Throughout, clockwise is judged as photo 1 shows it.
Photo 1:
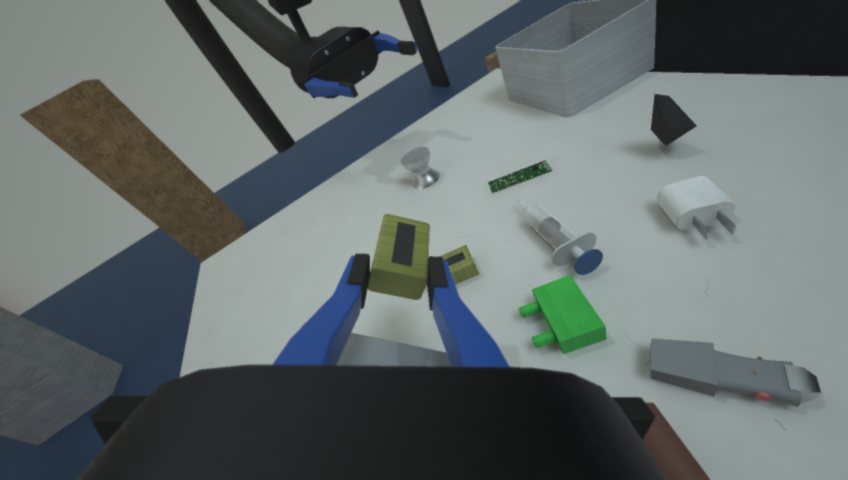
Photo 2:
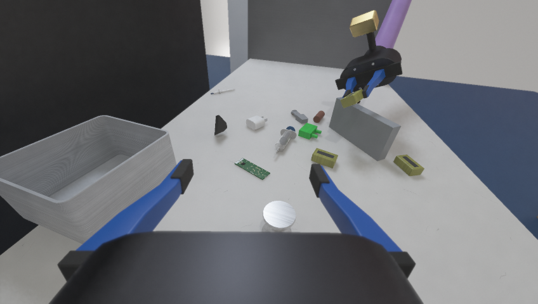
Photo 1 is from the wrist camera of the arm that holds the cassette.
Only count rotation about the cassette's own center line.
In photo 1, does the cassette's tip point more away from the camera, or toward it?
Away
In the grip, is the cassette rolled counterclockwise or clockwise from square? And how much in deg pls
10 degrees clockwise
